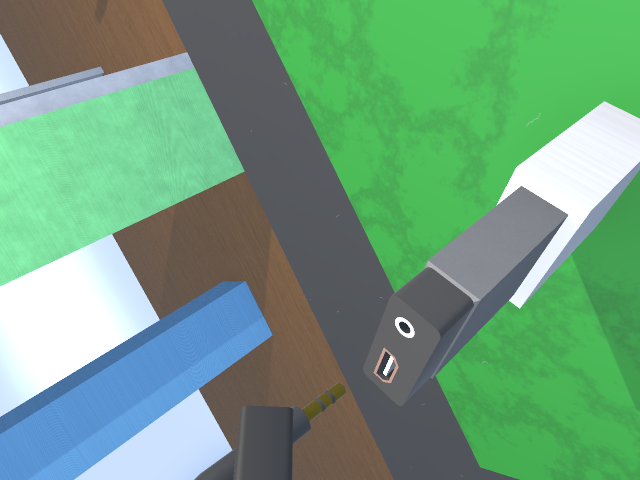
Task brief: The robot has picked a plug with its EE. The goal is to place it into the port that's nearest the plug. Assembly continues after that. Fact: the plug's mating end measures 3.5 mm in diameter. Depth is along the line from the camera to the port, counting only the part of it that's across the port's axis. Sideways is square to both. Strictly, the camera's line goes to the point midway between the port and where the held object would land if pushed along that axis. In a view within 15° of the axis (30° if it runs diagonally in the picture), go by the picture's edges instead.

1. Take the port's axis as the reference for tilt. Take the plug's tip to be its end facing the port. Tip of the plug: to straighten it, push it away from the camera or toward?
Toward
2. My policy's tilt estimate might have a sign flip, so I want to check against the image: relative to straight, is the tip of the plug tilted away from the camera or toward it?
The tip is tilted away from the camera.
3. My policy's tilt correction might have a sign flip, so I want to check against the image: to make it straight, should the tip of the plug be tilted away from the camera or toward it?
The tip should be tilted toward the camera.
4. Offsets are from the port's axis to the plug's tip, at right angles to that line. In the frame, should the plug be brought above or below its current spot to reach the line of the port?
Above
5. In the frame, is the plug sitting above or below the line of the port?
Below
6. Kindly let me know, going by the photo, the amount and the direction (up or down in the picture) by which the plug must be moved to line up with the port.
Up, 0.9 mm
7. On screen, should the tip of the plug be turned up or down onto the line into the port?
up
